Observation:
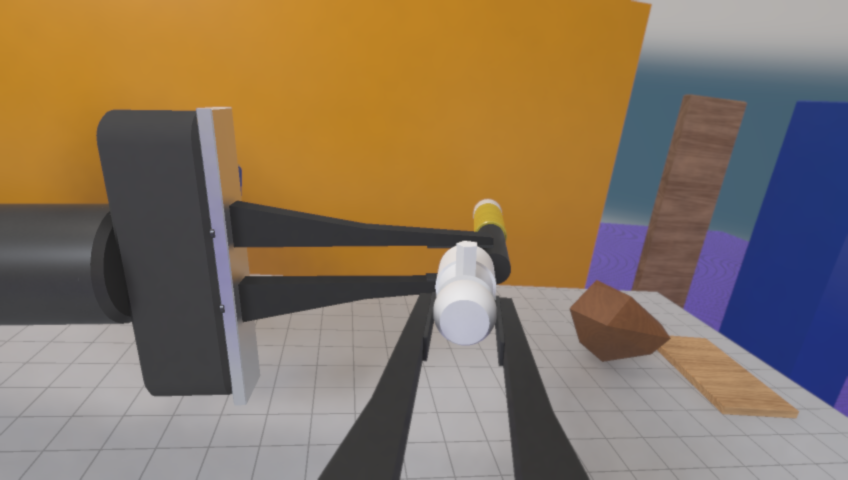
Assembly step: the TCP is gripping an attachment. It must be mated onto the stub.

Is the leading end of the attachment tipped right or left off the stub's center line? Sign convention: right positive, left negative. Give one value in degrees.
0

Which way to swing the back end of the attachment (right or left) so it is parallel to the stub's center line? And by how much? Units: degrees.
0°

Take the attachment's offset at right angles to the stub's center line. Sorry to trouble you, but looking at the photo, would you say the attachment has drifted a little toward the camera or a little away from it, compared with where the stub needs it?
toward

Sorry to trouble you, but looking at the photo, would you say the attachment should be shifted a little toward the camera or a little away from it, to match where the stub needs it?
away

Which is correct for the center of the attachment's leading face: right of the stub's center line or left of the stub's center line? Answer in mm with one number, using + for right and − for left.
-11.5

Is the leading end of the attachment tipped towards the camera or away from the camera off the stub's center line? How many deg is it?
1° away

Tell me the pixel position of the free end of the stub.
(494, 269)

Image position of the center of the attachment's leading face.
(466, 270)

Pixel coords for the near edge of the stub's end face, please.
(493, 253)

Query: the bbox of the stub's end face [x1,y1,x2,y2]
[477, 253, 511, 284]

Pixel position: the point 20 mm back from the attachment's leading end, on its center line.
(465, 289)

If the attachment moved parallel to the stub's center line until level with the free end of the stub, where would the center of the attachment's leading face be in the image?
(467, 254)
